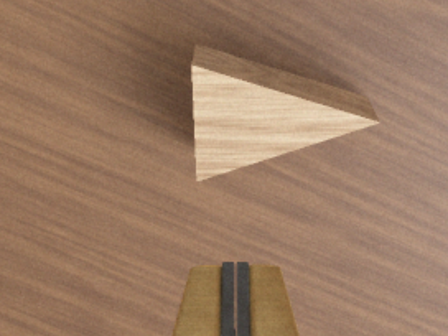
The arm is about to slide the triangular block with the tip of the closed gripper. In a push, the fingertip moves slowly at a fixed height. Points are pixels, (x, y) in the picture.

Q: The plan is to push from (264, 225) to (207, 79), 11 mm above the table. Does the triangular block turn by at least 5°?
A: Yes.
